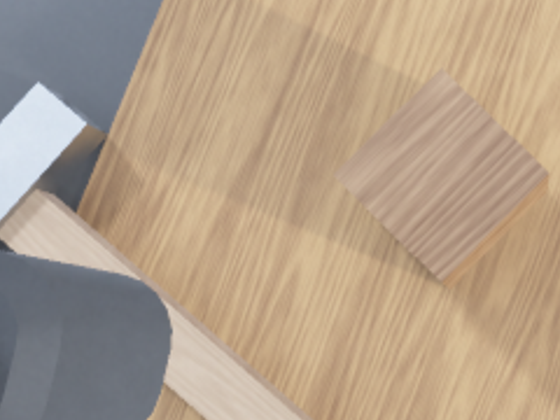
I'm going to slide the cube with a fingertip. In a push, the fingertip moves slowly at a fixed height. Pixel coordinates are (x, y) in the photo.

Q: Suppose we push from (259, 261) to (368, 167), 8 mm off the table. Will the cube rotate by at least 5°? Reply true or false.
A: true
